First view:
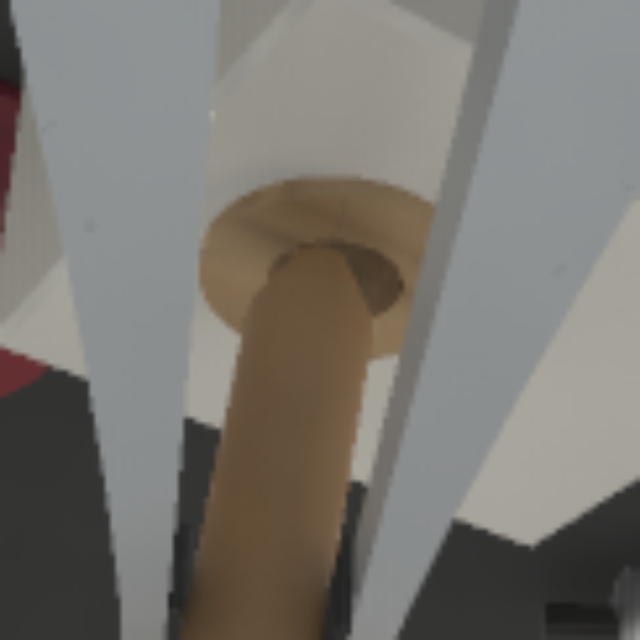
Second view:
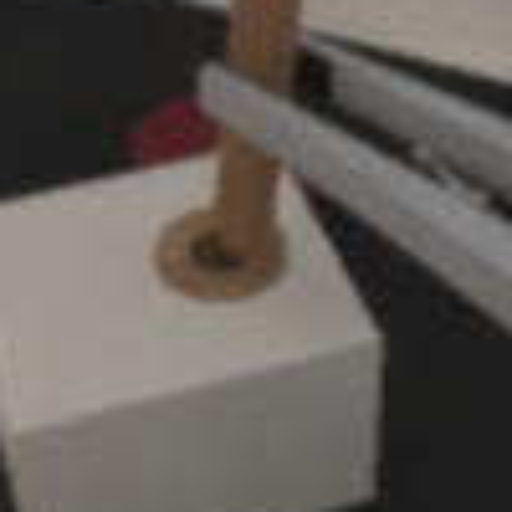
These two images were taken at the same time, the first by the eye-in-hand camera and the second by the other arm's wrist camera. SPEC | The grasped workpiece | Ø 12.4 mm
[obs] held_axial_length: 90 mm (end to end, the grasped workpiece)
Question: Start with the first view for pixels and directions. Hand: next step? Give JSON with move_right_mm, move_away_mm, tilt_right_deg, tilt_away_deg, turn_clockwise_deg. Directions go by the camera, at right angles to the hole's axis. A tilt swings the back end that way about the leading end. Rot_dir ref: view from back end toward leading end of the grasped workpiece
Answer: {"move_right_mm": 1.4, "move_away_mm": 4.0, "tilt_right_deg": 6, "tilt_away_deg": 4, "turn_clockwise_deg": 0}
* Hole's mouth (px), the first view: (334, 283)
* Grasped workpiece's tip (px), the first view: (321, 262)
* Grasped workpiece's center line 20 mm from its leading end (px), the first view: (290, 428)
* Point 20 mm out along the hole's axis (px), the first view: (325, 457)
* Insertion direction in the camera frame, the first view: [0.05, -0.91, 0.42]
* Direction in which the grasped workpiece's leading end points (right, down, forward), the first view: [0.15, -0.87, 0.47]
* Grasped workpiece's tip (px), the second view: (240, 251)
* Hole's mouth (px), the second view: (220, 248)
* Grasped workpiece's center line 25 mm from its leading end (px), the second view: (250, 150)
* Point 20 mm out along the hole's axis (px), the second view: (216, 171)
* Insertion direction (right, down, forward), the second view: [0.00, 0.70, 0.71]
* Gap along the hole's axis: 0.4 mm
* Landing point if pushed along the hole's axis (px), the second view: (240, 253)
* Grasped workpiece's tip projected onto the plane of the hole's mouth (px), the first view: (321, 258)
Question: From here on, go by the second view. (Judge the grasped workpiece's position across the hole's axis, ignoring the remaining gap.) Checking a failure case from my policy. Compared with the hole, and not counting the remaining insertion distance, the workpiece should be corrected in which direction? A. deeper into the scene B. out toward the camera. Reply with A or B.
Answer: A
